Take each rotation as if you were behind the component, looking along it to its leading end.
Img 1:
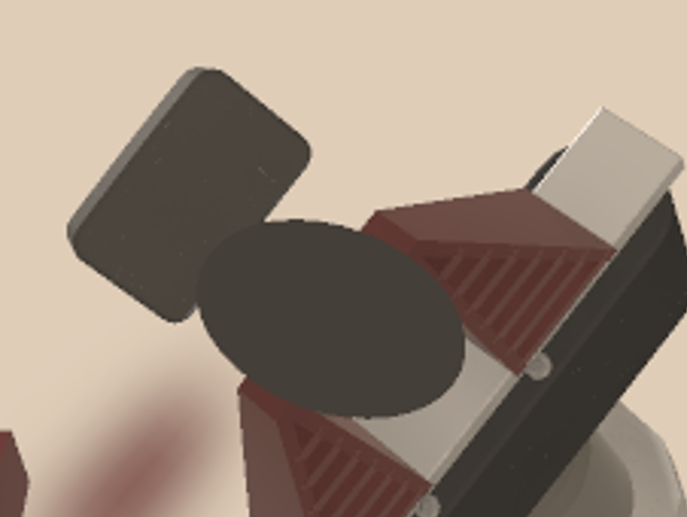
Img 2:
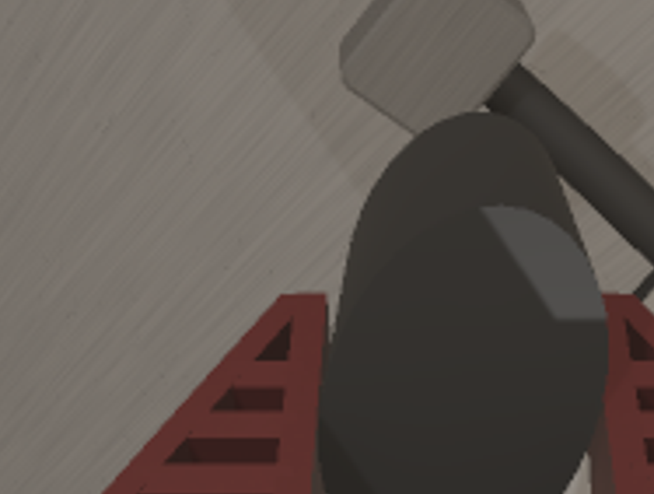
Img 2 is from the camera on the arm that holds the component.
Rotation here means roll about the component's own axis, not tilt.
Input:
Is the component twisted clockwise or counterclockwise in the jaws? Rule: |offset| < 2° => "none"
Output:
Clockwise
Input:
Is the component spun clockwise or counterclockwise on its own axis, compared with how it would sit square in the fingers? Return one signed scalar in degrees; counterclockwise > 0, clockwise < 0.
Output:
-17
